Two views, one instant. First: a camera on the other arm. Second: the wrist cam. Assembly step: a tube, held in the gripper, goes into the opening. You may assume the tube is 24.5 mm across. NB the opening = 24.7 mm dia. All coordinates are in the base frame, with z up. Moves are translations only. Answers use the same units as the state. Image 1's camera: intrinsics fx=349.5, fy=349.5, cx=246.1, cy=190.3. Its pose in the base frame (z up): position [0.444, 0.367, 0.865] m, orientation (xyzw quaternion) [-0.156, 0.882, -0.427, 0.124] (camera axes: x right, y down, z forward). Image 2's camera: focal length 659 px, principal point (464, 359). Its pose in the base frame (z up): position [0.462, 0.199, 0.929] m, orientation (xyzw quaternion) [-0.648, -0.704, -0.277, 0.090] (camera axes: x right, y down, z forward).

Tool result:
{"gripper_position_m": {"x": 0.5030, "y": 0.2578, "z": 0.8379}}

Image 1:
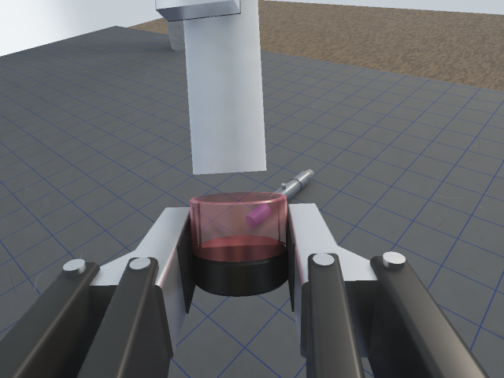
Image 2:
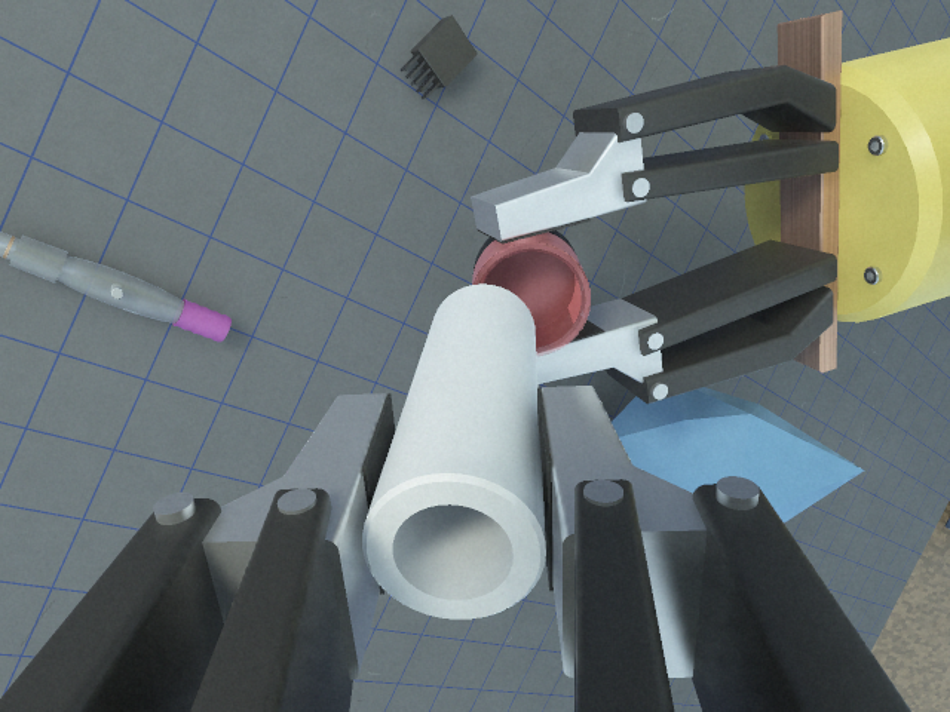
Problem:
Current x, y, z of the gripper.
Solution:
{"x": 0.5030, "y": 0.2578, "z": 0.8379}
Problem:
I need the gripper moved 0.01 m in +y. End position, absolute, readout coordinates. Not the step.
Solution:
{"x": 0.5030, "y": 0.2678, "z": 0.8379}
